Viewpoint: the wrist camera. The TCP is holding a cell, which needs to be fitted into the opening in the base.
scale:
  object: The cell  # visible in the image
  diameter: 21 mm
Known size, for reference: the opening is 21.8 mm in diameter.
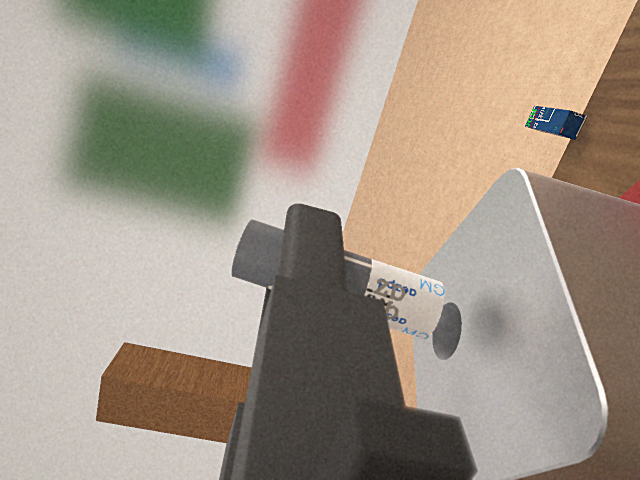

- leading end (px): [431, 310]
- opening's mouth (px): [446, 330]
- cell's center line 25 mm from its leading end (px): [364, 288]
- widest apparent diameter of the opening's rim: 58 px
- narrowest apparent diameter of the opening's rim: 28 px
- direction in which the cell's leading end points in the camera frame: [0.95, 0.32, 0.02]

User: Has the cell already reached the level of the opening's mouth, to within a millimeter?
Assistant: no
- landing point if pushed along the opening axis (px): [462, 317]
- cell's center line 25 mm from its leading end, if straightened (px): [364, 294]

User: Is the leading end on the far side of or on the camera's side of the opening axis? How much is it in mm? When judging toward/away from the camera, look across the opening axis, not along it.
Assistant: 10 mm to the camera's side

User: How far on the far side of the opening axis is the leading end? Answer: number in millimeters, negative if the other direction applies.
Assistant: -10

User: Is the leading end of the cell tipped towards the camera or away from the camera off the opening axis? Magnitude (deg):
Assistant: 7° towards

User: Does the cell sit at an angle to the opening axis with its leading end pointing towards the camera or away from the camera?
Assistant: towards

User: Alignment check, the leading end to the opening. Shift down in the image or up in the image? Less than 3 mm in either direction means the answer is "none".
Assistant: down

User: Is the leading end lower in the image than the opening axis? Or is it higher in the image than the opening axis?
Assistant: higher
